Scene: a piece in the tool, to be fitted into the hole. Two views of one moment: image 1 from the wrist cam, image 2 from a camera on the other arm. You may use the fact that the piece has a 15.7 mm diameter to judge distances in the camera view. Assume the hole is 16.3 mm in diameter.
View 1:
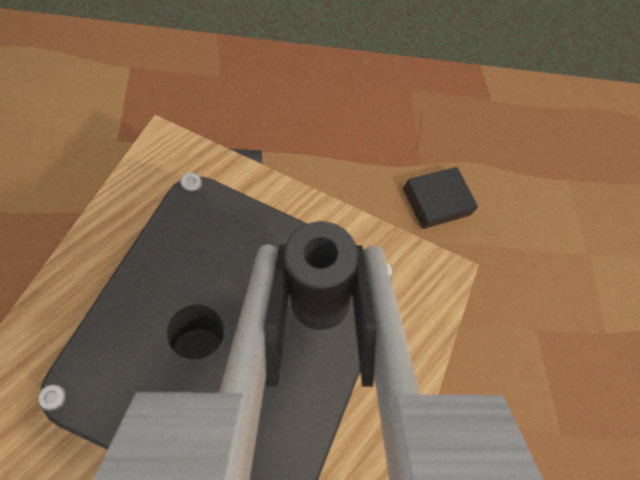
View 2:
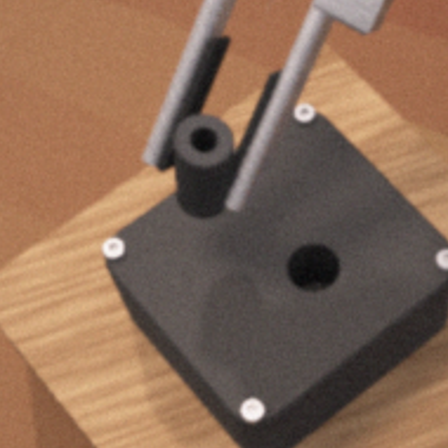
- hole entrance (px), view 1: (195, 331)
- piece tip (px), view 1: (320, 301)
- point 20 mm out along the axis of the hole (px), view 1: (193, 310)
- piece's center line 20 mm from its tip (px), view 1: (320, 273)
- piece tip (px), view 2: (203, 193)
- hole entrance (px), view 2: (313, 267)
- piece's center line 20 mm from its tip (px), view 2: (203, 160)
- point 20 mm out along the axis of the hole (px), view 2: (310, 235)
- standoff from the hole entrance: 23.2 mm
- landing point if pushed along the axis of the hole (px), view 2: (213, 233)
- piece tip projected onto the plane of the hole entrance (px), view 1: (307, 325)
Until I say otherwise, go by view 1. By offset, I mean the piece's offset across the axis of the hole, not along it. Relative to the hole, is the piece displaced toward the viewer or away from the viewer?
Away from the viewer
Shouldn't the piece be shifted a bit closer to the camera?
Yes
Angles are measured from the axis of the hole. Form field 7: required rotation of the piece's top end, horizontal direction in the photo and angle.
Right, 10°
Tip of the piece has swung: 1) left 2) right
2
